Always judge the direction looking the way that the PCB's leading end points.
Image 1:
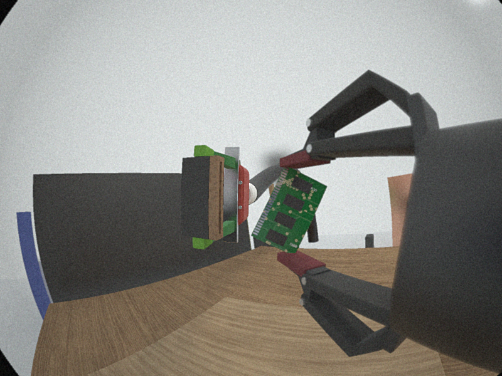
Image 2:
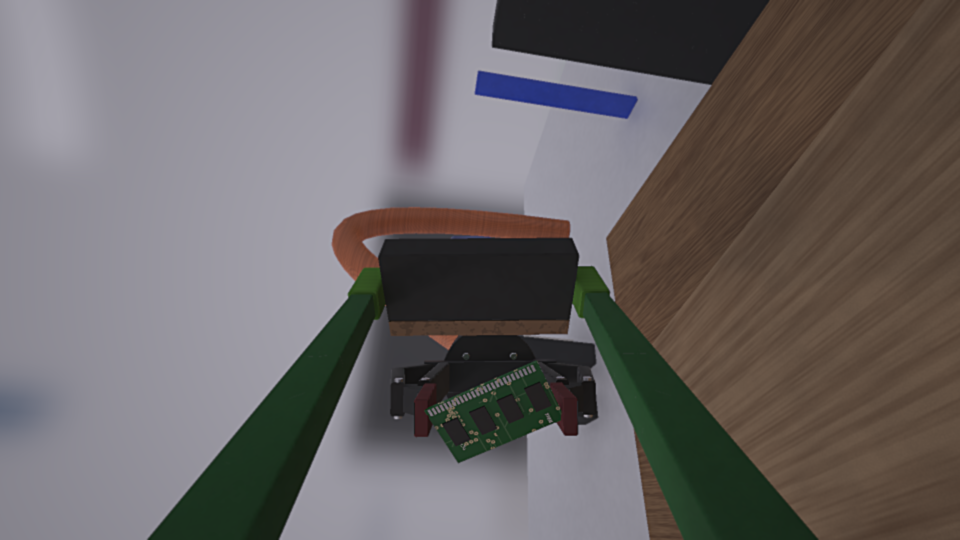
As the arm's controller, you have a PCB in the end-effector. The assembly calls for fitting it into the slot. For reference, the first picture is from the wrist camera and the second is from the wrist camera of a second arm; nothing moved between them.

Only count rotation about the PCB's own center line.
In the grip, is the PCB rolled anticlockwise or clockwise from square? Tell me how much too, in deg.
4° clockwise

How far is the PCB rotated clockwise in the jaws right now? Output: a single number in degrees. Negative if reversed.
4
